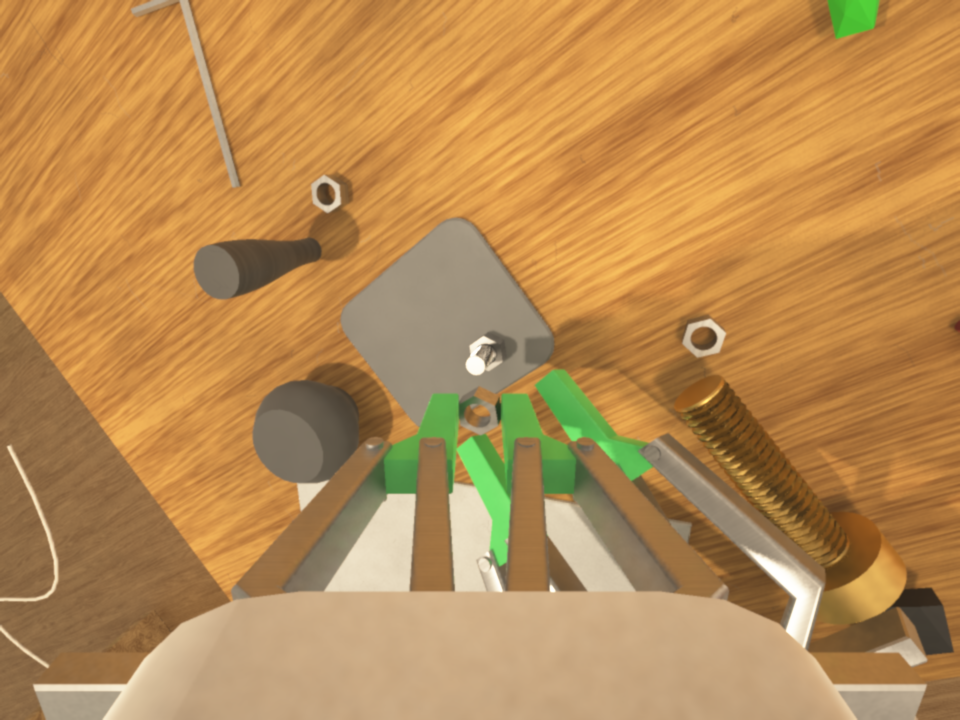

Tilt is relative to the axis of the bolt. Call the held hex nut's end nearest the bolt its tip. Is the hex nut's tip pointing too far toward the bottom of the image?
No

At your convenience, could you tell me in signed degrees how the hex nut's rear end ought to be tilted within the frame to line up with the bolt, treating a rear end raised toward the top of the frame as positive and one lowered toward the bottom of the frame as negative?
+6°

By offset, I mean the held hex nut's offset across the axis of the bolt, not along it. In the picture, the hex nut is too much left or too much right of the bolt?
Too much right

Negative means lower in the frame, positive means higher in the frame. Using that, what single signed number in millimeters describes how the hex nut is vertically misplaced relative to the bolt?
-4 mm
